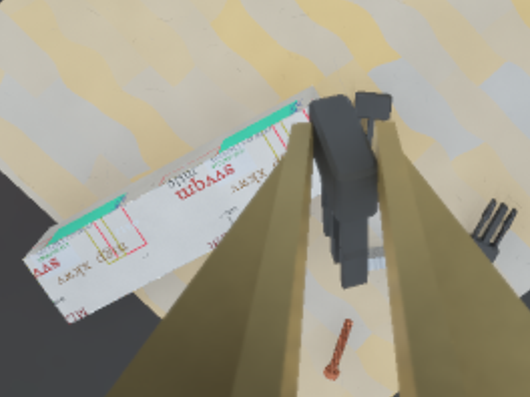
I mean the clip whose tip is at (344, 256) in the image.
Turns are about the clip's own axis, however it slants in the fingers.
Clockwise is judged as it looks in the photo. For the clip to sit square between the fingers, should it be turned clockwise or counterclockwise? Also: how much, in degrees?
clockwise, 16.1 degrees
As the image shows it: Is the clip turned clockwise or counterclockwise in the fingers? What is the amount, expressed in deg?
counterclockwise, 16.1 degrees
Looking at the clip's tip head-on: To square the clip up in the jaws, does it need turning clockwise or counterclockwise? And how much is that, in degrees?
counterclockwise, 16.1 degrees
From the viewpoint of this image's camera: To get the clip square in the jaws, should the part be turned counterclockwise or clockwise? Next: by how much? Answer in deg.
clockwise, 16.1 degrees
